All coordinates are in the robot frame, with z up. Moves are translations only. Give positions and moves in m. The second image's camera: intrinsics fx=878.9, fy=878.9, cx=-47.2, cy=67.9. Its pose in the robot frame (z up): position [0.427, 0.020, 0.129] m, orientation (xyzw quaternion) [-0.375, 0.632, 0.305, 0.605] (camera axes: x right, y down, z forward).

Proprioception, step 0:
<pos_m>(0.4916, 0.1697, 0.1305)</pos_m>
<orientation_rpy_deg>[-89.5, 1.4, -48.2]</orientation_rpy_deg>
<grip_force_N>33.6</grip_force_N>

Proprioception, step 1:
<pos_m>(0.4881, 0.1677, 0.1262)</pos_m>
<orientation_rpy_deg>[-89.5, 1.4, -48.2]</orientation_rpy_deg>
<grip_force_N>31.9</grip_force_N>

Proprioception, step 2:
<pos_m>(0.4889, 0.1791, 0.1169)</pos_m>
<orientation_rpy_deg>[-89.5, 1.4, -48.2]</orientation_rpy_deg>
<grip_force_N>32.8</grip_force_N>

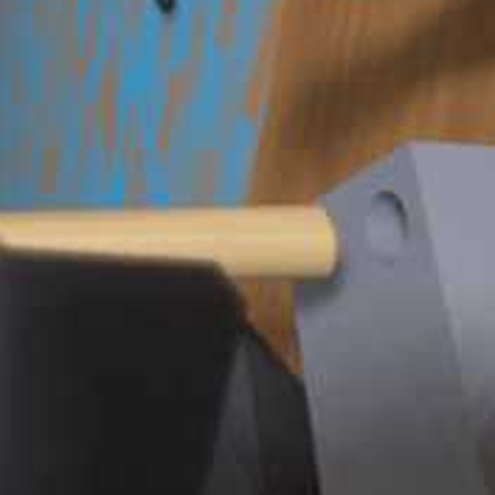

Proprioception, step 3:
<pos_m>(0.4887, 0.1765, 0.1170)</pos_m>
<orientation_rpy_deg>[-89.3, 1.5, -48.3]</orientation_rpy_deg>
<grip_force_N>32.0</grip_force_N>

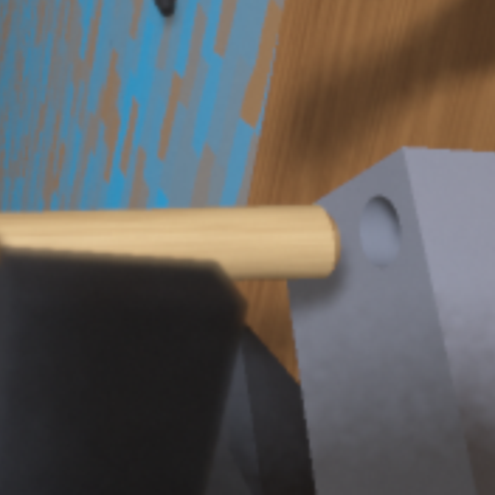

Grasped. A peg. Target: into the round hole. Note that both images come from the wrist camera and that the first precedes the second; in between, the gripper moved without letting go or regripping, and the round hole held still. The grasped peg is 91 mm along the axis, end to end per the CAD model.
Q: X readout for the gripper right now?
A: 0.4887

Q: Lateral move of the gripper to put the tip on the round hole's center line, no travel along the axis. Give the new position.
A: (0.4925, 0.1798, 0.1170)

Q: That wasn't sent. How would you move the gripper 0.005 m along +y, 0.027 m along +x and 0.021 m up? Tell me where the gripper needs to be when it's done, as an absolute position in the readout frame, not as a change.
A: (0.5157, 0.1815, 0.1380)
